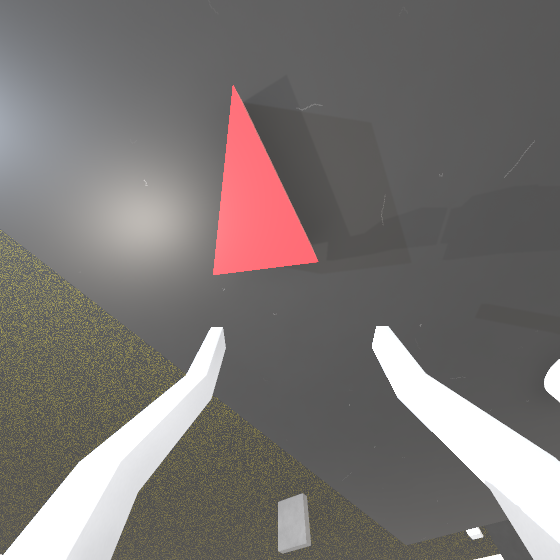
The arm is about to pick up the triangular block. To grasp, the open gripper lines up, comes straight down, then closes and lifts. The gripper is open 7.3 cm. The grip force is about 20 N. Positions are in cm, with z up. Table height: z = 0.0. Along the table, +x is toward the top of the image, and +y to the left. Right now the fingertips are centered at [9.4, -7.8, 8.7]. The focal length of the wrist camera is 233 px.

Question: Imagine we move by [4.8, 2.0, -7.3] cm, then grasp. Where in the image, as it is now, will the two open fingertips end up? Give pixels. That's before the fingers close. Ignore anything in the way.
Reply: [209, 209] and [317, 209]

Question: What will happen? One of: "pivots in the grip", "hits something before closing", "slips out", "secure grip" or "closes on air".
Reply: secure grip

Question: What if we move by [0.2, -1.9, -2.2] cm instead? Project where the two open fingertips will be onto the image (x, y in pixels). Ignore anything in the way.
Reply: [266, 308] and [394, 308]

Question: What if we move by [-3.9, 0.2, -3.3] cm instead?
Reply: [237, 349] and [343, 348]
